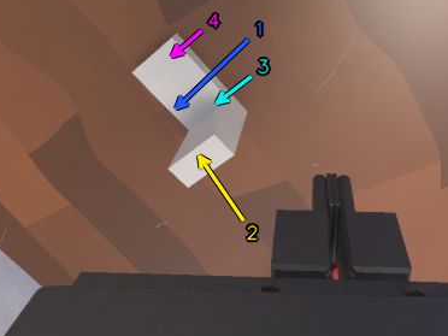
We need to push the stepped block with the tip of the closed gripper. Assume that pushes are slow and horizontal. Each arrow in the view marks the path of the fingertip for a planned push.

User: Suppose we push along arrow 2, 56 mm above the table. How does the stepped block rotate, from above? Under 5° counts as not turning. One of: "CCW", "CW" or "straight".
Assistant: straight
